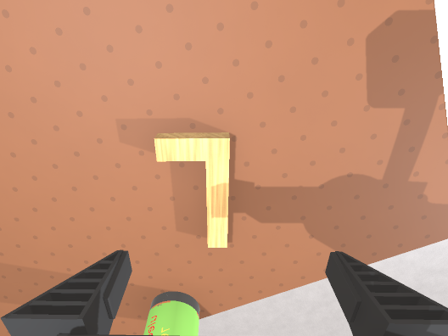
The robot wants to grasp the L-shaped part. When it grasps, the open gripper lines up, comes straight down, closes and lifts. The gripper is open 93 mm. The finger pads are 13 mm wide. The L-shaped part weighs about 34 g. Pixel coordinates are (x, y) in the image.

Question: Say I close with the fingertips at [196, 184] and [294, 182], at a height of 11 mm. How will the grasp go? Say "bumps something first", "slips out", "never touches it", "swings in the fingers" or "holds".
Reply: holds
